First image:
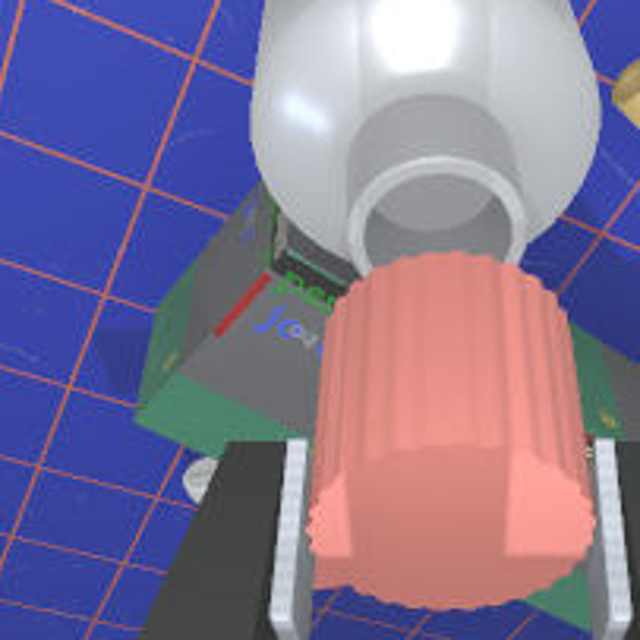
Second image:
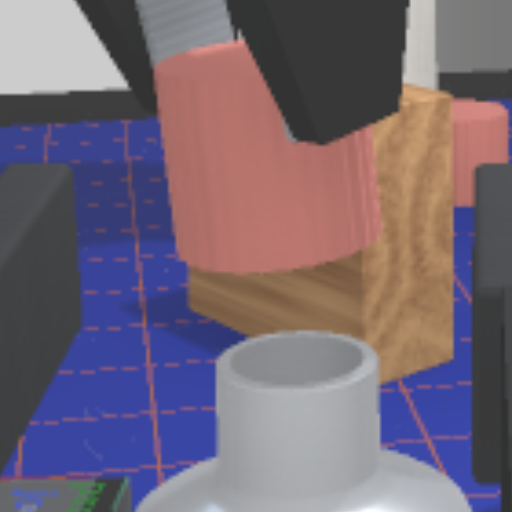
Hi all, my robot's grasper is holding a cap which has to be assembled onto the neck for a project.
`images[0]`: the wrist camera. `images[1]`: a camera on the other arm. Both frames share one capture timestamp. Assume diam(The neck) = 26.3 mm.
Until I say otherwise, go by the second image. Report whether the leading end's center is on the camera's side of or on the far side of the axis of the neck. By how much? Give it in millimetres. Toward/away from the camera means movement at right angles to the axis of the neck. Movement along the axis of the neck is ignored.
Camera's side, 1.3 mm

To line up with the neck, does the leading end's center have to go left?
No

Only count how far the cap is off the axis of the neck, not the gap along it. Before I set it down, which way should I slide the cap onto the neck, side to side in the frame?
Right

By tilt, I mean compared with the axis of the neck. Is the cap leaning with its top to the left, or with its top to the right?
Top to the left

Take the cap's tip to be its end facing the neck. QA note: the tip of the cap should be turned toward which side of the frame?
Left

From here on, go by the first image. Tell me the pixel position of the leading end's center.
[447, 346]

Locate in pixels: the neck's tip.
[438, 238]

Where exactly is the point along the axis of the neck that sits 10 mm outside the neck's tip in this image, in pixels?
[443, 281]

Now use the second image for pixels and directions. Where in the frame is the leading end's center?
[280, 239]

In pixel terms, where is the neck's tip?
[297, 358]

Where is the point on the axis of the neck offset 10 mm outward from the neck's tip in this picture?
[295, 300]

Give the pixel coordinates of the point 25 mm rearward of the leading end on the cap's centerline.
[262, 86]

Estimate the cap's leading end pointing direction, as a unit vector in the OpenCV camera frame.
[0.08, 0.97, 0.21]

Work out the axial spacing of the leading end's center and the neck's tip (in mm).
20.7 mm

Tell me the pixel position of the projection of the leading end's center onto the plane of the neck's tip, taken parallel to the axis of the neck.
[283, 362]

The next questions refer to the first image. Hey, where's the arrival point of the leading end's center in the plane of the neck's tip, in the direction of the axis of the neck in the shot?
[437, 252]

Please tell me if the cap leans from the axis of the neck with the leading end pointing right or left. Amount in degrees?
Right, 3°
